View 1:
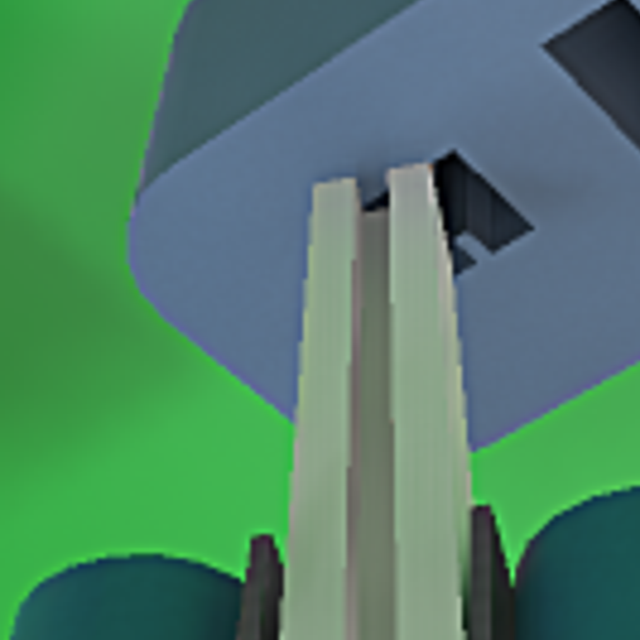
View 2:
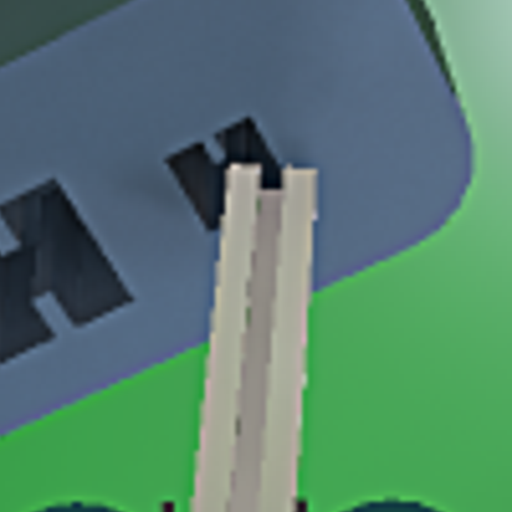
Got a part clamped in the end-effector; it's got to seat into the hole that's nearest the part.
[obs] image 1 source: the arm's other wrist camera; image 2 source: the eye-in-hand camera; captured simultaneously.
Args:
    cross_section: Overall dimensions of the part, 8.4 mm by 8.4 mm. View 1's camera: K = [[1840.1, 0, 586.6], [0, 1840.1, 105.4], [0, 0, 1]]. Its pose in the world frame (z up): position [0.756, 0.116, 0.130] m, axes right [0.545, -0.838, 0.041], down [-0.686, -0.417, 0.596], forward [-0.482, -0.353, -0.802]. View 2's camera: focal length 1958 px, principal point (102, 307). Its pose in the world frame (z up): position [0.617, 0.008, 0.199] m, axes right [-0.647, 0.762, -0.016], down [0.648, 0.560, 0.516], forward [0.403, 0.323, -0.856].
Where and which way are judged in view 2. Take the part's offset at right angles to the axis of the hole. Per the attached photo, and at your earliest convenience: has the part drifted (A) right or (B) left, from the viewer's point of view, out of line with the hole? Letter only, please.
A
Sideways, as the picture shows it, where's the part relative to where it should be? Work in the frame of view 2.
Too far right
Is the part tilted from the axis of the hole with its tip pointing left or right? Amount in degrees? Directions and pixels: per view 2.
8° right
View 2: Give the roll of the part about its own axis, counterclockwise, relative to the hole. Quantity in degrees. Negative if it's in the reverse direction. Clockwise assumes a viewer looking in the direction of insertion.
-28
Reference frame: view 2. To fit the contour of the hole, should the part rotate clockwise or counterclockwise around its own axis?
Counterclockwise
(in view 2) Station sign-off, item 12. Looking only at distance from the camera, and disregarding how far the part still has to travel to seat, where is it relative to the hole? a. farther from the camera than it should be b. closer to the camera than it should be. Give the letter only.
a
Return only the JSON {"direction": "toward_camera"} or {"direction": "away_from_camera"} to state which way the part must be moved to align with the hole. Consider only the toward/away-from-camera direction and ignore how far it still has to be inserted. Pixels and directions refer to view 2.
{"direction": "toward_camera"}
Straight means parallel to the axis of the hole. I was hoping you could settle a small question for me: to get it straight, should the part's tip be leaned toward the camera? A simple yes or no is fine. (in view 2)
No
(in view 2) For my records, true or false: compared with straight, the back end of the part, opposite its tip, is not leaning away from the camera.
False
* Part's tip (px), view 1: (383, 225)
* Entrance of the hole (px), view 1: (444, 220)
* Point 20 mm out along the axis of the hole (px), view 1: (438, 418)
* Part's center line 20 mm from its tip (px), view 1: (385, 358)
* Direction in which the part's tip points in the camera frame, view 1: [-0.11, -0.36, 0.93]
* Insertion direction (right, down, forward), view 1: [-0.04, -0.60, 0.80]
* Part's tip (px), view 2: (271, 198)
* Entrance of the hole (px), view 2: (229, 175)
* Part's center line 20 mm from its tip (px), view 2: (259, 345)
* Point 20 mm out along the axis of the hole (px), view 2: (238, 276)
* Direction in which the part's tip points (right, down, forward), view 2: [0.12, -0.71, 0.69]
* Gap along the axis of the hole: 1.7 mm
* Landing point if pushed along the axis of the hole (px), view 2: (270, 190)
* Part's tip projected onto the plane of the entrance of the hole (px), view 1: (384, 210)
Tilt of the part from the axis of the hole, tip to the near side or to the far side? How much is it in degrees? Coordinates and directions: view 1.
16° to the far side
